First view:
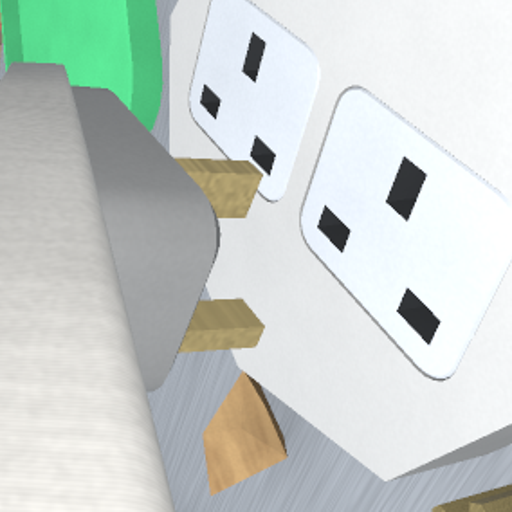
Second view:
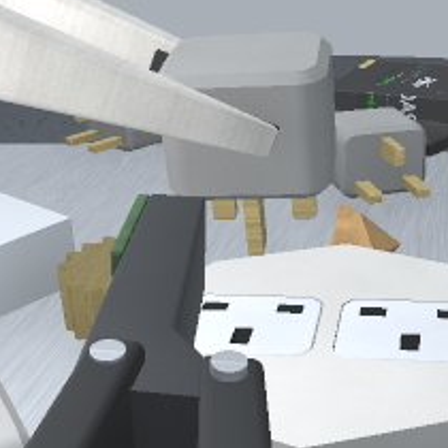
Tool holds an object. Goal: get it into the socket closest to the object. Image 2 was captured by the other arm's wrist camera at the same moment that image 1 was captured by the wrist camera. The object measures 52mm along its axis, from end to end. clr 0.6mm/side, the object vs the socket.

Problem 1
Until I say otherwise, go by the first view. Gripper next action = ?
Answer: Swing the object's rear end 6° down in the image and 7° away from the camera, pivoting on its leading end. Turn it 3° clockwise, as seen from its rear end. Shift the object 0.29 cm down in the image and 0.46 cm toward the camera. Then guide it straight in.
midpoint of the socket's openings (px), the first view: (390, 225)
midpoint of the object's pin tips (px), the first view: (233, 228)
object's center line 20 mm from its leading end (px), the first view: (125, 228)
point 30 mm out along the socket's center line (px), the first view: (233, 248)
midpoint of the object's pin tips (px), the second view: (261, 233)
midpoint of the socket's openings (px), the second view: (246, 322)
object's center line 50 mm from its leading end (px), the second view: (244, 58)
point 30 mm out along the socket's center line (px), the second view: (240, 223)
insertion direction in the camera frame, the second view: [0.02, 0.88, 0.48]
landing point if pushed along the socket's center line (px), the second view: (265, 321)
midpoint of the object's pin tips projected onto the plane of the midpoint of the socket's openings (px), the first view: (367, 210)
